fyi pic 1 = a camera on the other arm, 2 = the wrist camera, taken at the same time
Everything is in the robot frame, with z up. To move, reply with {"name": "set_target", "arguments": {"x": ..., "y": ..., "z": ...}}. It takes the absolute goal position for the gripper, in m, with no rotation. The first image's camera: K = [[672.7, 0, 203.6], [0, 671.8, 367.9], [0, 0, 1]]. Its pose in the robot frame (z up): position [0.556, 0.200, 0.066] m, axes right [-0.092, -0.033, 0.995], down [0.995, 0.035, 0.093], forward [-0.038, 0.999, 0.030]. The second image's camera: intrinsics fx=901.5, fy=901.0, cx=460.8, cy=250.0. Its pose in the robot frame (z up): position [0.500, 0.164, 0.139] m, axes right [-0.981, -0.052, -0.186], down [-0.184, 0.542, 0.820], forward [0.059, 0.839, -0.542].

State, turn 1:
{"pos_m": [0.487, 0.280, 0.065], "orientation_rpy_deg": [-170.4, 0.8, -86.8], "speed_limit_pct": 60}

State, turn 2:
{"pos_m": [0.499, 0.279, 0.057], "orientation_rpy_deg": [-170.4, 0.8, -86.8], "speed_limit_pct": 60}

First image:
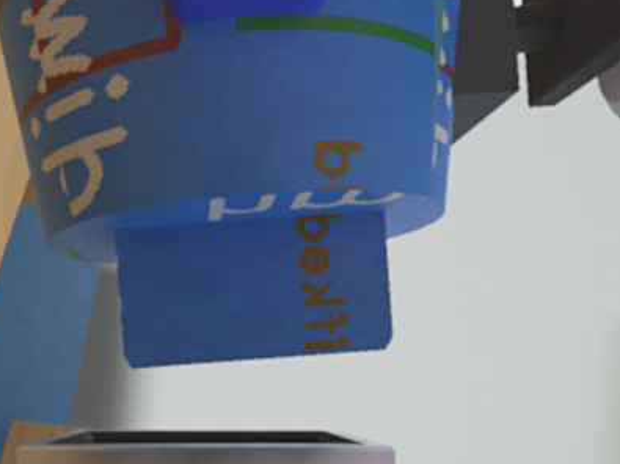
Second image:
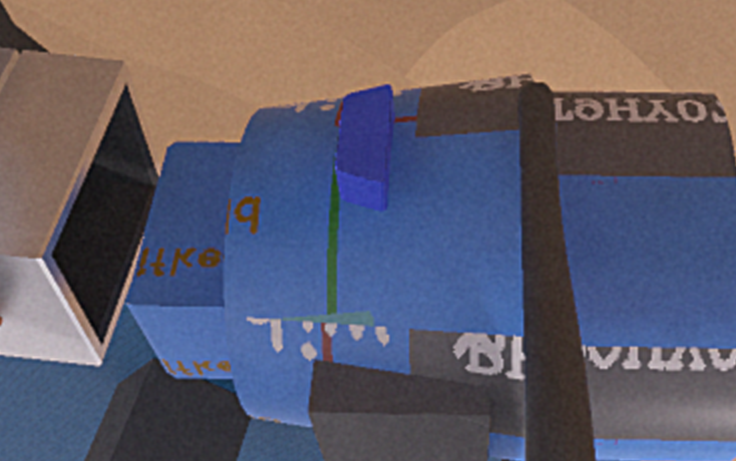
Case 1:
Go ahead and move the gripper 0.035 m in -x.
{"name": "set_target", "arguments": {"x": 0.464, "y": 0.279, "z": 0.057}}
